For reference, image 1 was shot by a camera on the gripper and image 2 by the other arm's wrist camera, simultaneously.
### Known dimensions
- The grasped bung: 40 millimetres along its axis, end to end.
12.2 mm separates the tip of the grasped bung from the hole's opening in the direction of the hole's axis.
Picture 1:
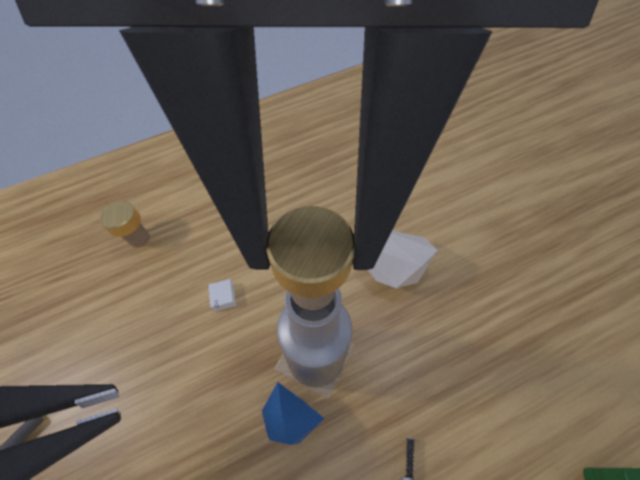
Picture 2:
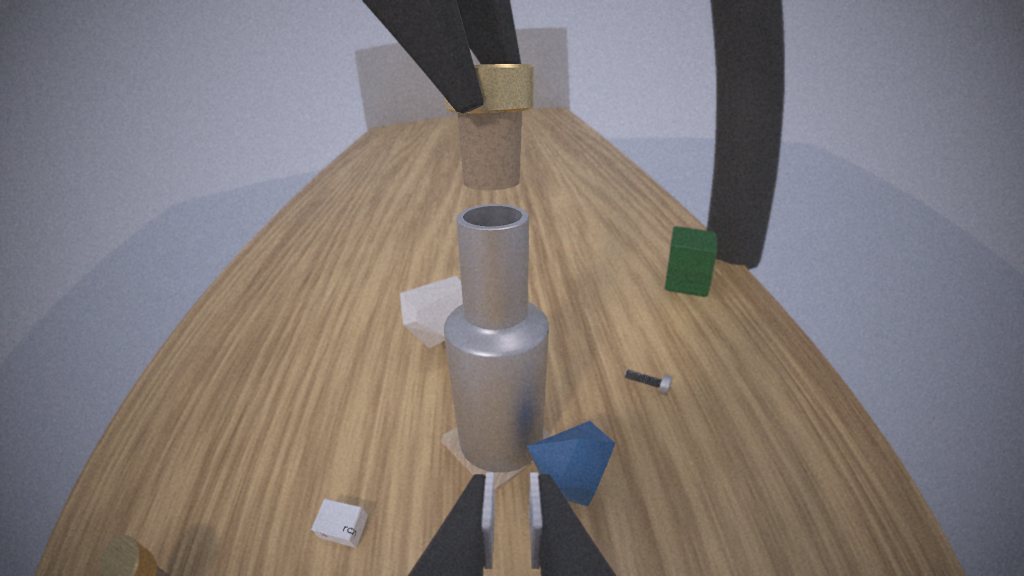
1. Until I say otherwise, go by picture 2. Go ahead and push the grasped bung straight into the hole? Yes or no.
Yes. It's lined up and straight, so slide it straight in.
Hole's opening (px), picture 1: (313, 298)
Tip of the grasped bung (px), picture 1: (312, 288)
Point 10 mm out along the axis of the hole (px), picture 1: (313, 290)
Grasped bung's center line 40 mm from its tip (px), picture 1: (310, 240)
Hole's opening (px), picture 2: (492, 215)
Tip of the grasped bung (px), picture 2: (491, 182)
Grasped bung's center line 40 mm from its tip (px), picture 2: (488, 64)
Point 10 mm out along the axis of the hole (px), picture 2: (491, 188)
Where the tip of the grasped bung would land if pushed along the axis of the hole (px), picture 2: (492, 215)
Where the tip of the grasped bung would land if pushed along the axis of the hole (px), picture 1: (313, 298)
